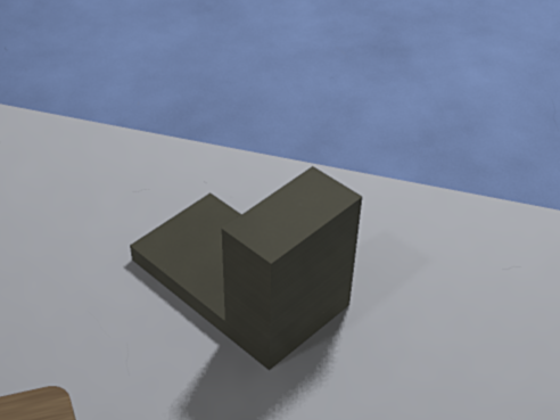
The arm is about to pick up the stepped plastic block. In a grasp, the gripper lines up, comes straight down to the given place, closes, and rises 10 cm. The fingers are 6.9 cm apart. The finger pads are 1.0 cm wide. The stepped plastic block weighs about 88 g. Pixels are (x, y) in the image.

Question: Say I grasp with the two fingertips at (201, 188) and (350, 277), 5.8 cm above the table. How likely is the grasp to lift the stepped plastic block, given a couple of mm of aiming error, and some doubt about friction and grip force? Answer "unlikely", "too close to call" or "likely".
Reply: too close to call
